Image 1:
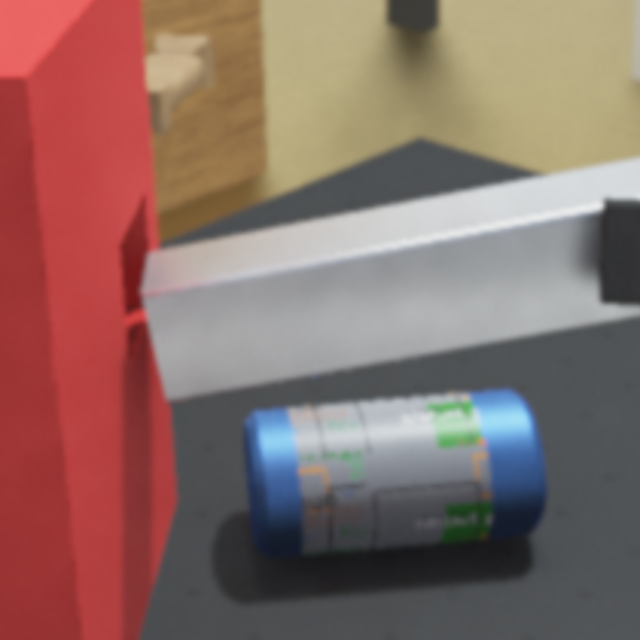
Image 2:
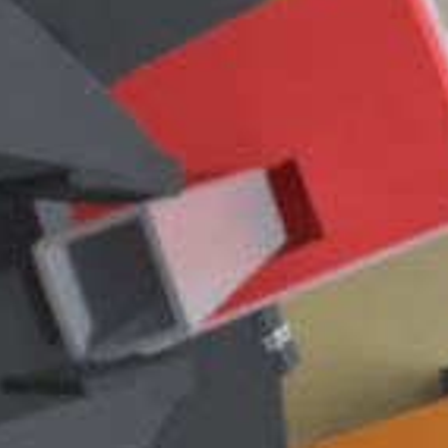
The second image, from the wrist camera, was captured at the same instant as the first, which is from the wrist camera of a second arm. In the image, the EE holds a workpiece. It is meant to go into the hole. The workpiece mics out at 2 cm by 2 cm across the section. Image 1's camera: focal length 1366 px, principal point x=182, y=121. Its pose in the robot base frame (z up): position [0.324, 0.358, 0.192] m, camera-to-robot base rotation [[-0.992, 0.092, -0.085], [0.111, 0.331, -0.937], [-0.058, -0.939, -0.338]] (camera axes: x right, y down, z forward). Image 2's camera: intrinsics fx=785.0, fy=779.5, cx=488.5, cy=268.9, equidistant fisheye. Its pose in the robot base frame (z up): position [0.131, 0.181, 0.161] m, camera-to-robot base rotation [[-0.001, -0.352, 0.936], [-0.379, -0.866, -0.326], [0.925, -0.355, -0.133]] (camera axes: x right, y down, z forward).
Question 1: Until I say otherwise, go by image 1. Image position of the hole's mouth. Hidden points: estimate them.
x=137, y=277

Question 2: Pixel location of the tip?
x=158, y=326

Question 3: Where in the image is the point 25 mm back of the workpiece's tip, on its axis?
x=305, y=298

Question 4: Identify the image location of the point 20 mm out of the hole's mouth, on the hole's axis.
x=256, y=279

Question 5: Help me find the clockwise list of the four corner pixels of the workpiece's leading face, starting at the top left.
x=148, y=250, x=173, y=356, x=168, y=407, x=141, y=292

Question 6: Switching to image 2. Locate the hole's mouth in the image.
x=272, y=212

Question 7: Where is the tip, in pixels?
x=237, y=216

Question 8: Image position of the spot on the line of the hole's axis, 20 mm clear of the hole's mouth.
x=240, y=216

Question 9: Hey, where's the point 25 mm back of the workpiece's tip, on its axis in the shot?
x=212, y=230

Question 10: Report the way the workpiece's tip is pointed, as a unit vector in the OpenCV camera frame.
[-0.10, -0.18, 0.98]

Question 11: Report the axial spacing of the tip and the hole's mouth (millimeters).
3

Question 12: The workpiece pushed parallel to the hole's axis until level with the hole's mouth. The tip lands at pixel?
x=242, y=216

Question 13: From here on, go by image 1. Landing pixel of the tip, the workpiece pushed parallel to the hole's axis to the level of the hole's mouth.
x=137, y=325

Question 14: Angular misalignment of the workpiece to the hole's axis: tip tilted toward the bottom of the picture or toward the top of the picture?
down

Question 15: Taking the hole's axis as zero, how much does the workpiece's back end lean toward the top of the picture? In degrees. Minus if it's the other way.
12

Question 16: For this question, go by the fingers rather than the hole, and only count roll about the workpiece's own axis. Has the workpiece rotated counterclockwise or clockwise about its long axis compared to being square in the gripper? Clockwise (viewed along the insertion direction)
counterclockwise

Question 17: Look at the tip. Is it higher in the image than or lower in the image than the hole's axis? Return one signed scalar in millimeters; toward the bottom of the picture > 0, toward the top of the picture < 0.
8

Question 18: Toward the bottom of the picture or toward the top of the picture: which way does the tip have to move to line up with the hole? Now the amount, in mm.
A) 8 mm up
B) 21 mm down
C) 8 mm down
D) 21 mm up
A

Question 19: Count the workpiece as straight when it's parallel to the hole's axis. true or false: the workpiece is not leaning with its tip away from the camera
true

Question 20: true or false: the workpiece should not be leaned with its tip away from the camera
false

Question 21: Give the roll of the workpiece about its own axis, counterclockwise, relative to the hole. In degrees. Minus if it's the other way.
-5

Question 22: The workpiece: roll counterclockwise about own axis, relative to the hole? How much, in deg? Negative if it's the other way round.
-5
